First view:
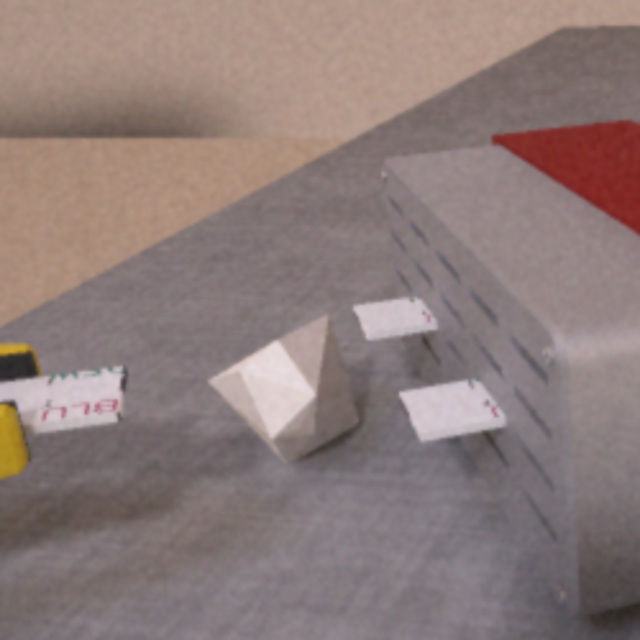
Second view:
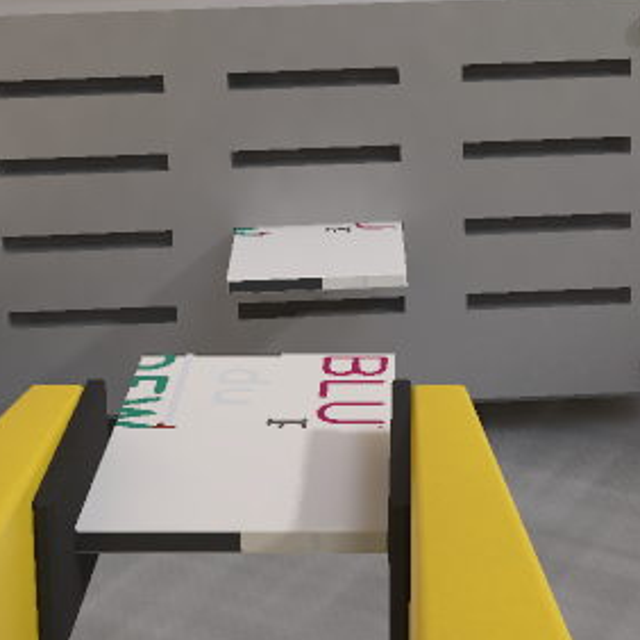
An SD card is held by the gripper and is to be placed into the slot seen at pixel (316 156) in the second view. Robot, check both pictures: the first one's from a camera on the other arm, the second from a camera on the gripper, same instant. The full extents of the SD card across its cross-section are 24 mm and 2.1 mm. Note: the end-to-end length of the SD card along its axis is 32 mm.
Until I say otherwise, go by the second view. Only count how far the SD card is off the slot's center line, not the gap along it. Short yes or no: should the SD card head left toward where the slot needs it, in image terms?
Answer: No
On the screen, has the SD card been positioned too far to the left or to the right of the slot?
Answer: It has been positioned too far to the left.
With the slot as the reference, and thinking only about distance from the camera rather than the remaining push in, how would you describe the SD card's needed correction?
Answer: Further from the camera
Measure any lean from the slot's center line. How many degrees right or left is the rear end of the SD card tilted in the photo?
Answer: 2° left.
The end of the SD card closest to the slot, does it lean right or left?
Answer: It leans right.
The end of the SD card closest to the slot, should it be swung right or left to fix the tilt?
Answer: It should be swung left.
